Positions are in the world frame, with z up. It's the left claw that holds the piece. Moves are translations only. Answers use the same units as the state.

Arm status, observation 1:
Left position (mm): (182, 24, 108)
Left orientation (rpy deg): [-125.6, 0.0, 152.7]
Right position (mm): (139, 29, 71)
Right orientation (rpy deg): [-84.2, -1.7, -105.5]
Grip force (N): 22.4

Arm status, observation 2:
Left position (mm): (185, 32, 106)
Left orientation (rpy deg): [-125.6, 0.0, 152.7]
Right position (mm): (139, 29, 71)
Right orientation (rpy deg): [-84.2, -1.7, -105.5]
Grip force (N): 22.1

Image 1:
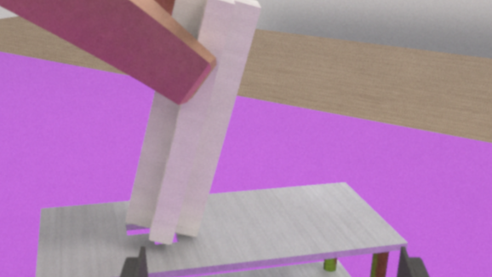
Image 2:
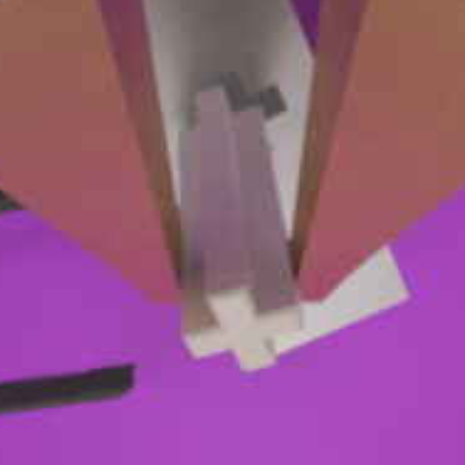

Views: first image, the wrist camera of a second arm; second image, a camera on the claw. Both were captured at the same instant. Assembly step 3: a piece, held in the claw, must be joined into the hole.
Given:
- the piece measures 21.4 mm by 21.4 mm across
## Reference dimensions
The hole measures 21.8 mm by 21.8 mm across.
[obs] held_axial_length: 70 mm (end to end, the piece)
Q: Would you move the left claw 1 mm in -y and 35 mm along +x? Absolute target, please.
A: (220, 31, 106)
